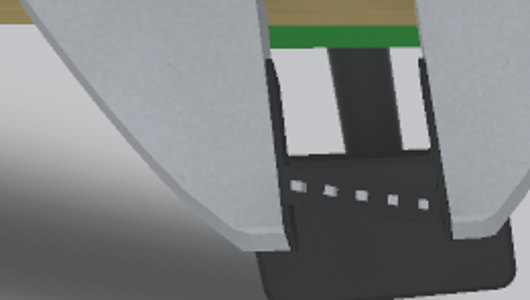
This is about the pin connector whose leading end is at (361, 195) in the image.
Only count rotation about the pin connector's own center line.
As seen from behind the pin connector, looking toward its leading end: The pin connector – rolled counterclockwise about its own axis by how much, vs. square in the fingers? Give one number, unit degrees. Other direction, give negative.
12
